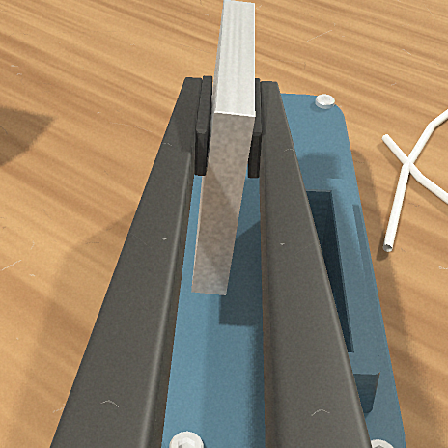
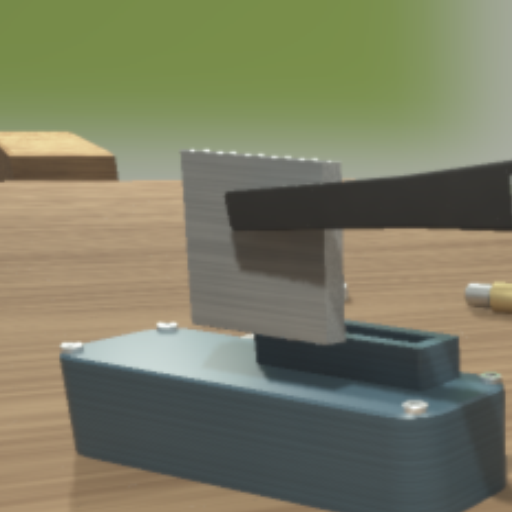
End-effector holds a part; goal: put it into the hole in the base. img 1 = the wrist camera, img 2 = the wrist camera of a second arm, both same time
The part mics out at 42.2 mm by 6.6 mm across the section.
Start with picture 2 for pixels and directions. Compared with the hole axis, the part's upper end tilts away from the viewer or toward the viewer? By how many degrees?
3° away
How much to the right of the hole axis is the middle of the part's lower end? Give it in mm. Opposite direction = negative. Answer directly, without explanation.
-21.3
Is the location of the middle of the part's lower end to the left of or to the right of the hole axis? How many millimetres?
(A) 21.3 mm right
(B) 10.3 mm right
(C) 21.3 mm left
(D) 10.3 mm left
C
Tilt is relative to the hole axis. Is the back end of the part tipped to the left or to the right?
right
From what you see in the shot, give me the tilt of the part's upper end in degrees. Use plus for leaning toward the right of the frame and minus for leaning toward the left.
3°
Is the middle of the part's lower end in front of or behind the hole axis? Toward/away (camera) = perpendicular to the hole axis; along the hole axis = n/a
in front
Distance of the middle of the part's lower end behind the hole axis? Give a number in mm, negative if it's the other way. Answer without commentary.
-10.5
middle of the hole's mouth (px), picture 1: (318, 260)
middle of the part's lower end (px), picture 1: (213, 218)
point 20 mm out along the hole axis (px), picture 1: (329, 183)
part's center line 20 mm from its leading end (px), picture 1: (224, 142)
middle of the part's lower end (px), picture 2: (267, 333)
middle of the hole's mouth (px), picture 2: (354, 329)
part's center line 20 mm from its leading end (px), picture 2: (263, 249)
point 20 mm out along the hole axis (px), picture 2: (349, 250)
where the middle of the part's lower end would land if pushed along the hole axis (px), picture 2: (267, 340)
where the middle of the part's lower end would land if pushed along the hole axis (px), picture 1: (213, 224)
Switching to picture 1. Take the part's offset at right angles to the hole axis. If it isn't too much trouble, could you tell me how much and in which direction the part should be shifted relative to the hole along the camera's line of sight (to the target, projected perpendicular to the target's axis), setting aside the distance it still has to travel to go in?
7.4 mm toward the camera
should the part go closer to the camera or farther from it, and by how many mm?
closer to the camera, 7.4 mm
